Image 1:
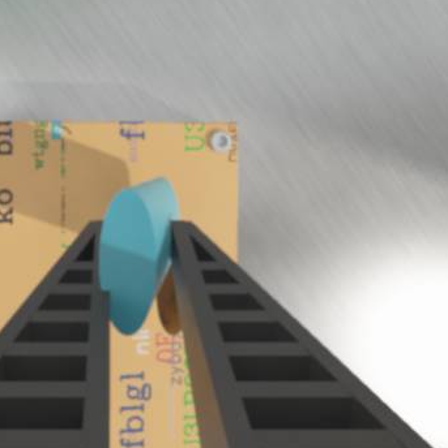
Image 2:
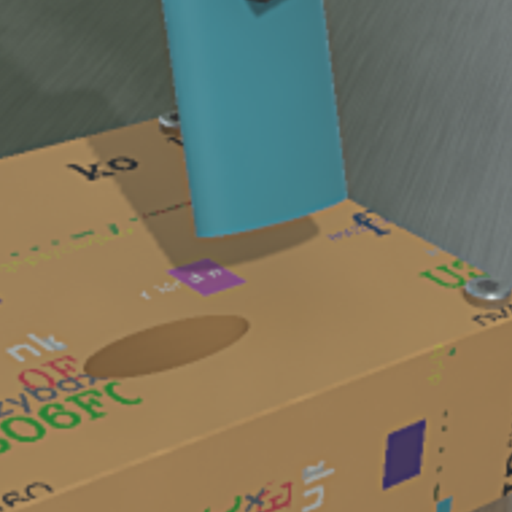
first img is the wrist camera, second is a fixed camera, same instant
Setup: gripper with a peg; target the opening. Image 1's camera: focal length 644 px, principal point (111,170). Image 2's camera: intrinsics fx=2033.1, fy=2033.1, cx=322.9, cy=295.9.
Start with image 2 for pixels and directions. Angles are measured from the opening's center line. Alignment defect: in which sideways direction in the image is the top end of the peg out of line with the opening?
Left
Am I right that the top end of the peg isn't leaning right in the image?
Yes
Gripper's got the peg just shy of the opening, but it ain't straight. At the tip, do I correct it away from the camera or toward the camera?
Away
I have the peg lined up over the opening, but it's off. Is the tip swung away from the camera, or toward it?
Toward the camera.
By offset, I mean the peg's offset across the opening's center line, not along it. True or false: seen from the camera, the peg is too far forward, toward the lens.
False
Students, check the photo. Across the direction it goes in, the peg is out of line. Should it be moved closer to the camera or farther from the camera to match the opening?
Closer
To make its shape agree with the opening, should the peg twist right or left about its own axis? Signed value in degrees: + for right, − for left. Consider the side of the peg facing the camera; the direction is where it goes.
0
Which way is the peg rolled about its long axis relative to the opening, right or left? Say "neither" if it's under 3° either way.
neither
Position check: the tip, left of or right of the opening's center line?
Right
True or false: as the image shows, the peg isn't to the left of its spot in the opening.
True
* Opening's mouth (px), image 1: (173,292)
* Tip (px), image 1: (161,222)
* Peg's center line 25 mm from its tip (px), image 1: (151,233)
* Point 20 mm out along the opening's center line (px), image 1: (192,309)
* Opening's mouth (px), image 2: (168,345)
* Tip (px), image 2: (273,215)
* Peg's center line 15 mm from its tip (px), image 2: (258,100)
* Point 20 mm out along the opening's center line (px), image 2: (174,198)
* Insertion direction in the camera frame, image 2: [-0.07, 0.88, 0.46]
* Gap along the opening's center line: 10 mm
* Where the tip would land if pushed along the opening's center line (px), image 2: (268,283)
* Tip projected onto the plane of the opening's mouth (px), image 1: (153,218)
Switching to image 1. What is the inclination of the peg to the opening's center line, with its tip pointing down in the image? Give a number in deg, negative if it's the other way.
1
